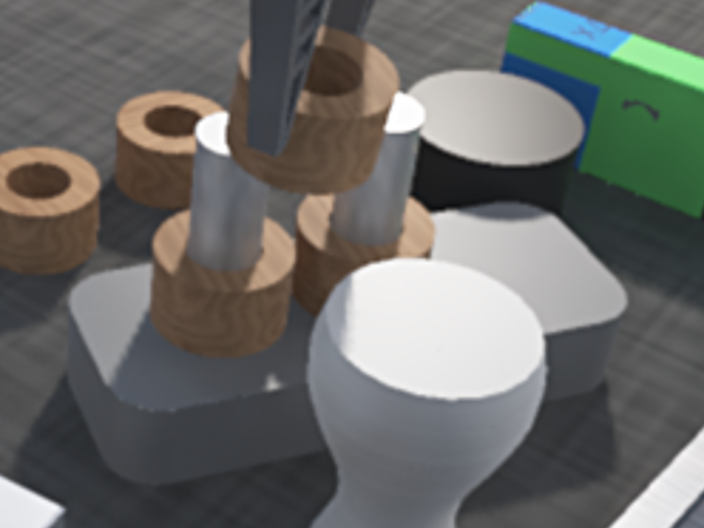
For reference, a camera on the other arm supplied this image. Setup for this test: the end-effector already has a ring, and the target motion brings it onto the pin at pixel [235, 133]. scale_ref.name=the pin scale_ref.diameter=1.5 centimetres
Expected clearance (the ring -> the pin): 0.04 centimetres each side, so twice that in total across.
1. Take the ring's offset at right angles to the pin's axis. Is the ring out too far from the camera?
No

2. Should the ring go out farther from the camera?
Yes

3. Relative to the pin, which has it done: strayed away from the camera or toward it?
toward

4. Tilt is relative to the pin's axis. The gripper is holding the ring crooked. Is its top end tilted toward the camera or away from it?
toward

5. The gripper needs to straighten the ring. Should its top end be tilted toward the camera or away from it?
away

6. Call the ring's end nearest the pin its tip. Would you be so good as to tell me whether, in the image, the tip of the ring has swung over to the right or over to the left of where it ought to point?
It has swung 6° over to the left.

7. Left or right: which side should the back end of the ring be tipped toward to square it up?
Left

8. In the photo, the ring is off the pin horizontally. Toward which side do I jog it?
The left side

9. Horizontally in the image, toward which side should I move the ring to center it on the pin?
The left.

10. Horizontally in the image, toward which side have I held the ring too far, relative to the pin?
The right.
